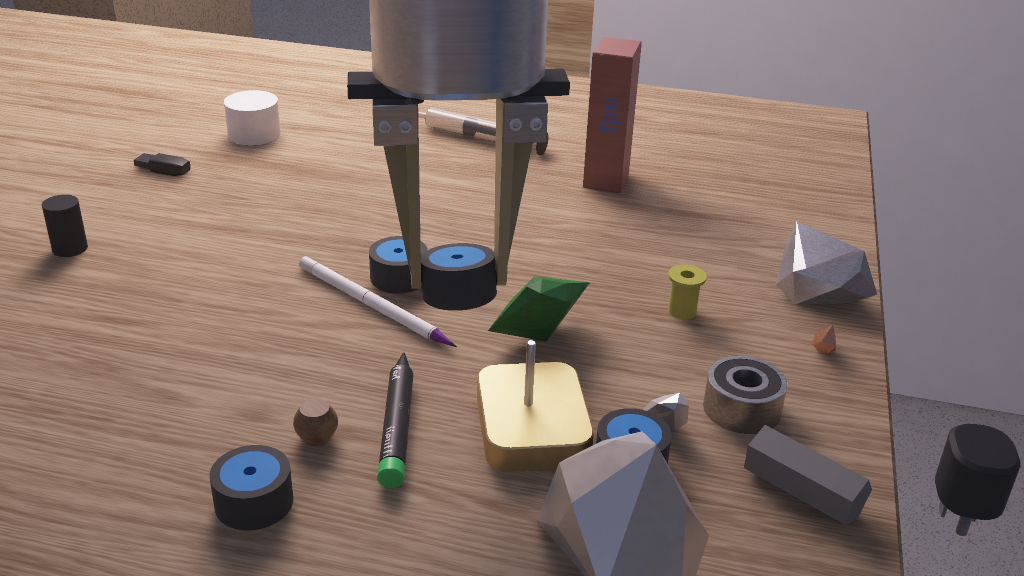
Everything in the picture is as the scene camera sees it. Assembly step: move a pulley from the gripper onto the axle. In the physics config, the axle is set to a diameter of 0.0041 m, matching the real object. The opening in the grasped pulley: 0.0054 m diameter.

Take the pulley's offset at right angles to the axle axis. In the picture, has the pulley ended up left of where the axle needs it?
Yes
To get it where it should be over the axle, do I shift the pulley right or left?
right
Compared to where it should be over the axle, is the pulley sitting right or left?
left
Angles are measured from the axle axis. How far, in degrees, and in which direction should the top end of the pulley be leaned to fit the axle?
4° to the right
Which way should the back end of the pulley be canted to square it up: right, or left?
It should be canted right.
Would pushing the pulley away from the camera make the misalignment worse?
Yes
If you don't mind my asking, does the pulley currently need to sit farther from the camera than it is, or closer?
closer
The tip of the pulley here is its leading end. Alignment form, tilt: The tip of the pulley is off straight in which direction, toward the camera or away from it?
The tip is off straight by 9° toward the camera.
